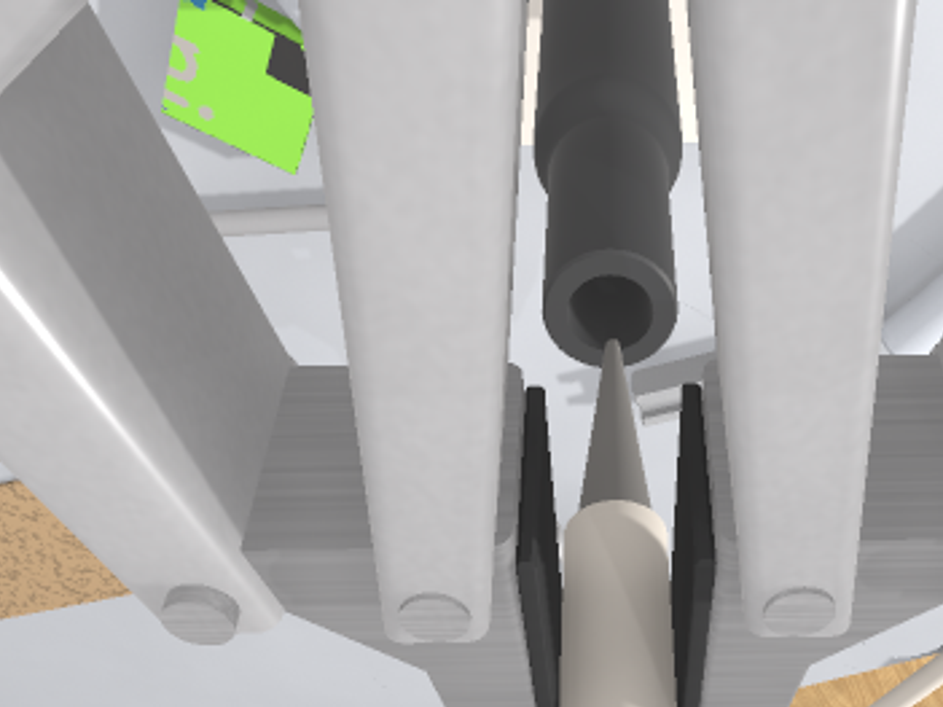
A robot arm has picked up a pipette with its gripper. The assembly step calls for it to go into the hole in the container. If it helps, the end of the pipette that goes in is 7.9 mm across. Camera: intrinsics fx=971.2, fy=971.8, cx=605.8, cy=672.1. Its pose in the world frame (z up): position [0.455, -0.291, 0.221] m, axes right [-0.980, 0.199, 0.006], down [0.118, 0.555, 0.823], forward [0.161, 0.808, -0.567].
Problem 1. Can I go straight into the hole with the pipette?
Not yet. Move the pipette 0.001 m closer to the camera. Then slide it straight in.
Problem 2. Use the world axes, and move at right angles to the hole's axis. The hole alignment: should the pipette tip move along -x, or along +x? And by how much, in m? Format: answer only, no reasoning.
0.000 m
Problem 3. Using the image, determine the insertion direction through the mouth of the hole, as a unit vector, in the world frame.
[0.00, 0.00, -1.00]
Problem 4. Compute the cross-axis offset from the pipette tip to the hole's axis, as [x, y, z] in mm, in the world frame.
[0.0, -1.2, 0.0]
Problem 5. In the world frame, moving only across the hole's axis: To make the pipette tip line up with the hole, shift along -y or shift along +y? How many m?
0.001 m -y
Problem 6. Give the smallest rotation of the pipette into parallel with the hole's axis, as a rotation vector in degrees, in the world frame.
[0, 0, 0]
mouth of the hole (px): [610, 314]
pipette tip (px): [612, 344]
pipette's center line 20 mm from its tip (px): [614, 465]
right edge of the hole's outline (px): [653, 313]
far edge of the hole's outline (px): [610, 350]
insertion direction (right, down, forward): [-0.01, -0.82, 0.57]
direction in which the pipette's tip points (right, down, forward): [-0.01, -0.82, 0.57]
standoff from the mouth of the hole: 0.004 m
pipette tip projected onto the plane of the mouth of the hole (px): [612, 322]
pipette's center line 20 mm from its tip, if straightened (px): [614, 465]
